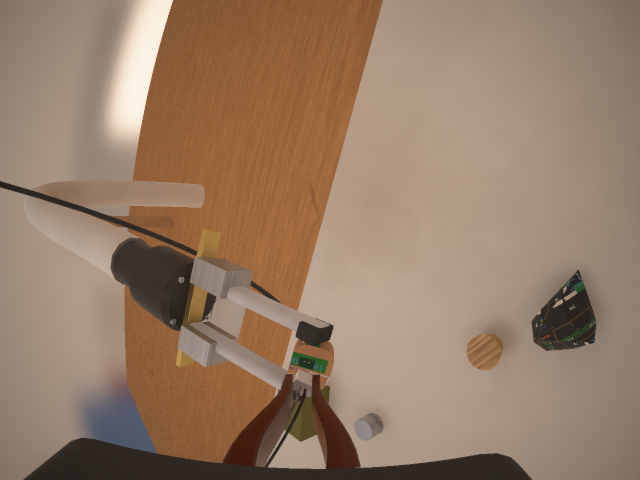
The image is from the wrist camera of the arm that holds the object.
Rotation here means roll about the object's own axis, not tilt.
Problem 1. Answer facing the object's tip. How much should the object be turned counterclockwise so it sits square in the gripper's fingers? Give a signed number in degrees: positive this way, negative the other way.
-28
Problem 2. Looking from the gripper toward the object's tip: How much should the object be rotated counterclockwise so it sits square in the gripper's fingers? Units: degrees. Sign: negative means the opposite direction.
+28
